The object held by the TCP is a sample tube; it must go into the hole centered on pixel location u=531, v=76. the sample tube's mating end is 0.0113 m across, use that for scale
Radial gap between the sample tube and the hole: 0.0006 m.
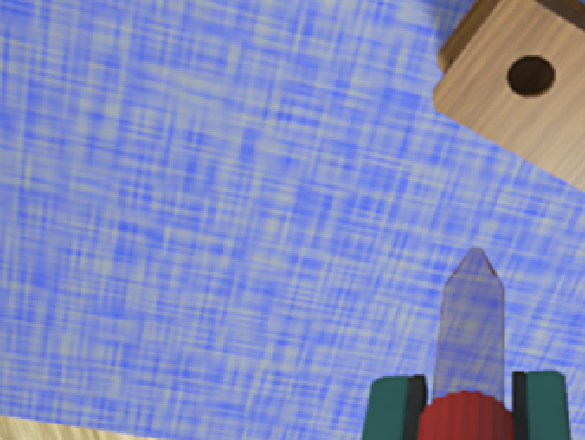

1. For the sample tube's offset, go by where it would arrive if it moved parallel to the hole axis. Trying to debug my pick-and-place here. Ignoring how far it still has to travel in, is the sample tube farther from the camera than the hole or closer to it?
Farther
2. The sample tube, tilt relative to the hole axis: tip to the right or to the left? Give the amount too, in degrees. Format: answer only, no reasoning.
2° right
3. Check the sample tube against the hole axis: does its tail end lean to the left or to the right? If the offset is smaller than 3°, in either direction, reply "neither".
neither
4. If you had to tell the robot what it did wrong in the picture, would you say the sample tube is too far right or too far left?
I'd say it's too far left.
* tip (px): x=476, y=252
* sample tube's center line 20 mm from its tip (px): x=471, y=338
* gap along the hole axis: 44.8 mm
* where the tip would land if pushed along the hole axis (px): x=477, y=122
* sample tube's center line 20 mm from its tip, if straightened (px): x=475, y=339
